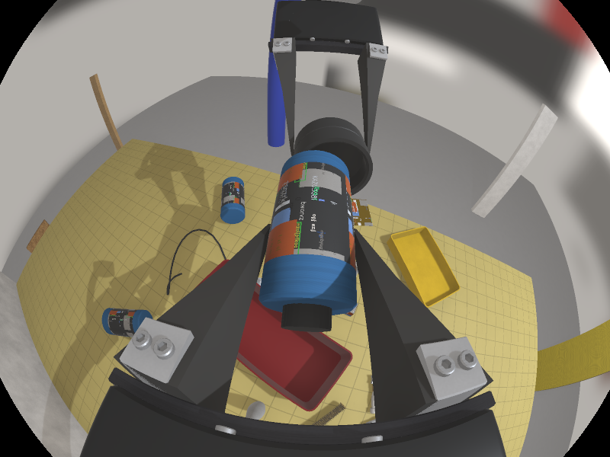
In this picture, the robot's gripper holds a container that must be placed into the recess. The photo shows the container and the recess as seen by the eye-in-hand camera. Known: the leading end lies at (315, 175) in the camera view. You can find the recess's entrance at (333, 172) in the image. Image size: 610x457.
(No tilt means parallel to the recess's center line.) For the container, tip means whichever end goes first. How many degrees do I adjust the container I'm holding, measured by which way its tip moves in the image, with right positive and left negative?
-4°
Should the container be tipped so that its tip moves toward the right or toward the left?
Its tip should move toward the left.
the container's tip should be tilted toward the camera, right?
no
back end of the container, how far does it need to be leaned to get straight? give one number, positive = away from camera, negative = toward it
-3°
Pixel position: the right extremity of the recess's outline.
(366, 170)
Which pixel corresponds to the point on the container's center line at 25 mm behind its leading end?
(313, 198)
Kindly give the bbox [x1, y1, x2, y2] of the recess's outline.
[299, 143, 366, 196]
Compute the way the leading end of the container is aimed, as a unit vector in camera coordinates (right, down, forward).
[0.06, -0.85, 0.53]
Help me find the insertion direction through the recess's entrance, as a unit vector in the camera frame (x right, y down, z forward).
[-0.01, -0.82, 0.58]
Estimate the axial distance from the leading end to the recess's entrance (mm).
3.0
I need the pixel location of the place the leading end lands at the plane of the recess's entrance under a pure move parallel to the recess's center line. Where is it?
(315, 173)
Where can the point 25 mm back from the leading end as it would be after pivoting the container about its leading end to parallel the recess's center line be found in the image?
(316, 197)
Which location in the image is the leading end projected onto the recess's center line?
(333, 174)
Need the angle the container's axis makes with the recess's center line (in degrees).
5
